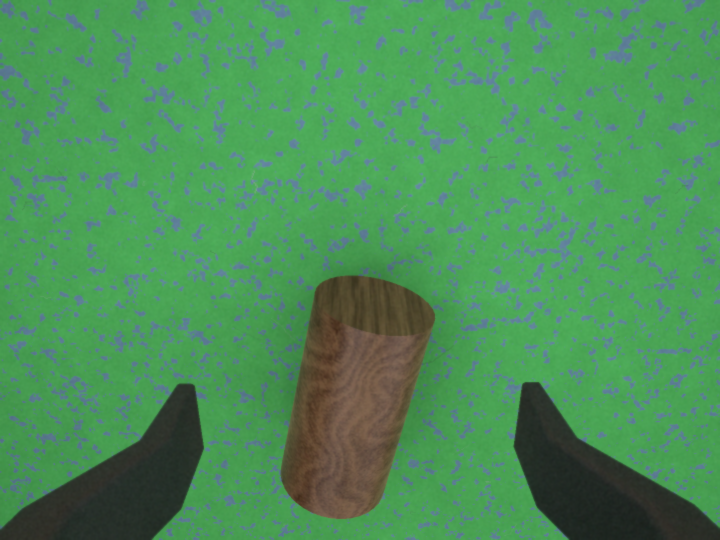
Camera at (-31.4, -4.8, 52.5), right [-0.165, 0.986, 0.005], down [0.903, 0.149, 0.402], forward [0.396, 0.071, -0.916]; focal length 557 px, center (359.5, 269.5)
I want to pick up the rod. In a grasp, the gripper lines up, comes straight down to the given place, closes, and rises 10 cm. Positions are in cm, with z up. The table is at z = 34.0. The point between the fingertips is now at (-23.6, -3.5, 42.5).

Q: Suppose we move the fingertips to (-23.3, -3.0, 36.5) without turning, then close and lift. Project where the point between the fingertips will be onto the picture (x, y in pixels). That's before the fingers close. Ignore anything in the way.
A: (371, 305)

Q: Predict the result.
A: It's held firmly, and lifts cleanly.
